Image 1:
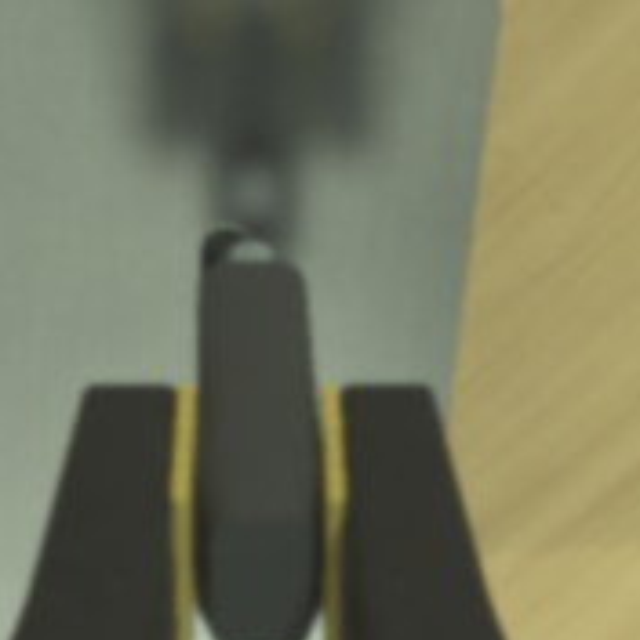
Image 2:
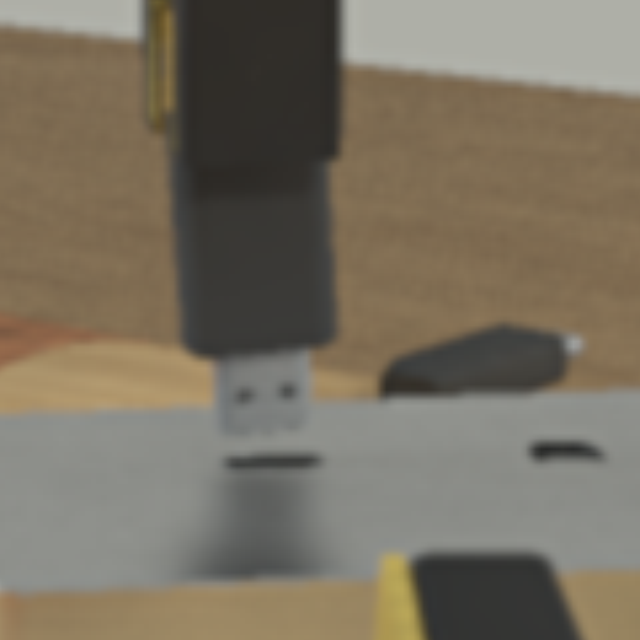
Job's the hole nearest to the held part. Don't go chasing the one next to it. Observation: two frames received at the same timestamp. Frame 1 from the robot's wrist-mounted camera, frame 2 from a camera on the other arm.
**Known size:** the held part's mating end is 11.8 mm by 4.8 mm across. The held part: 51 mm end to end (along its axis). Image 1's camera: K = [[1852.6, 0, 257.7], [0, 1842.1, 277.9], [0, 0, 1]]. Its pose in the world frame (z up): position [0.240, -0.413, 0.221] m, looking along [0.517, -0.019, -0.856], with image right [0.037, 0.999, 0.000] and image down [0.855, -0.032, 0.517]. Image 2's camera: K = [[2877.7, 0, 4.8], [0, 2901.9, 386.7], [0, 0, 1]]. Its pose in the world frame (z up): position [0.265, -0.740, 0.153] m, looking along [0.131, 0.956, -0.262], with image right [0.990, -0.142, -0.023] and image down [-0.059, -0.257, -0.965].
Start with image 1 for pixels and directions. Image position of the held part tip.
(250, 291)
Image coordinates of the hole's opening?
(224, 277)
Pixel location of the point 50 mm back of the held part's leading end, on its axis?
(260, 584)
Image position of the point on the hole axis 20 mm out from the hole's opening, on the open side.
(221, 384)
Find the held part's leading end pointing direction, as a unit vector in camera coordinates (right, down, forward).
[-0.02, -0.47, 0.88]
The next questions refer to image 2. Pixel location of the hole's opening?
(273, 461)
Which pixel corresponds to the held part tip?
(264, 427)
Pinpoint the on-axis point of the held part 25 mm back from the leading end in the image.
(251, 221)
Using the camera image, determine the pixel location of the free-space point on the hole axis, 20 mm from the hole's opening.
(273, 296)
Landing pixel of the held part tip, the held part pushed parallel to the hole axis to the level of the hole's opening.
(264, 455)
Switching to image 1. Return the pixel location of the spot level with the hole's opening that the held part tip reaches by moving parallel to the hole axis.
(251, 274)
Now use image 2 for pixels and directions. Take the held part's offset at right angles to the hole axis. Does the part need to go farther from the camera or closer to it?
Closer to the camera, by 2.7 mm.
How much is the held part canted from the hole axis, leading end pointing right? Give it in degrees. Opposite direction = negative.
+3.5
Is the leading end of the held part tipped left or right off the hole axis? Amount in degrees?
right, 3.5°
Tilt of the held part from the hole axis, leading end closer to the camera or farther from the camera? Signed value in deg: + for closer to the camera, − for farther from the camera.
+0.4
